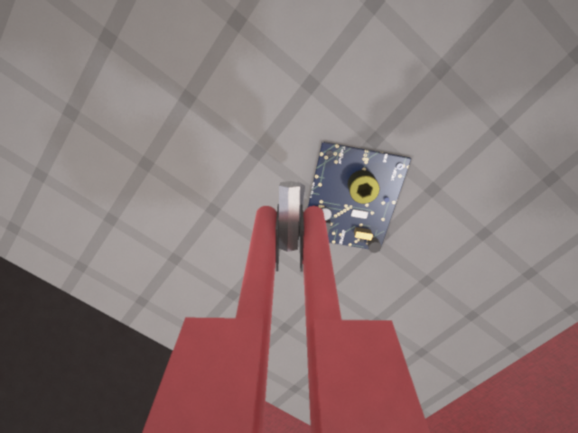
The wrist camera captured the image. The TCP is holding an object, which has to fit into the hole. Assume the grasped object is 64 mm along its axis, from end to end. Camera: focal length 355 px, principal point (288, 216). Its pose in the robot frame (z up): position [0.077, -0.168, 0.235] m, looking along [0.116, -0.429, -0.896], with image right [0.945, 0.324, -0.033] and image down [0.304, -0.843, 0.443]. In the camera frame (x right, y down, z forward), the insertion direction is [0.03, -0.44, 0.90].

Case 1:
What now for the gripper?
Swing the object's rear end 2° to the right and 5° away from the viewer, pivoting on its leading end. Roll it 9° clockwise, as seen from its rear end. Move the object 35.3 mm to the right and 13.5 mm away from the viewer. Then slide it straight in.

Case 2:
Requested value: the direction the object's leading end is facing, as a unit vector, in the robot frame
[0.07, -0.05, -1.00]

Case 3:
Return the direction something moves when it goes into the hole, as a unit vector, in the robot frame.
[0.00, 0.00, -1.00]

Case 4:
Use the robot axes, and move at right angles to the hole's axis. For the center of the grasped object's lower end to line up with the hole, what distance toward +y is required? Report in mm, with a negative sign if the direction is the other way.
7.7

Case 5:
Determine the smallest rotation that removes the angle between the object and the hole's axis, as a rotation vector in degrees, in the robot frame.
[3, 4, 0]
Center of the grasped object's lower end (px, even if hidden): (298, 189)
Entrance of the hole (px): (364, 190)
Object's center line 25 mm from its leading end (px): (295, 205)
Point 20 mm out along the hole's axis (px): (370, 205)
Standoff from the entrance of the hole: 10.8 mm
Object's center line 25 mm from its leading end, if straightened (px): (298, 208)
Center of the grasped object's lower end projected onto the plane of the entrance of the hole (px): (298, 181)
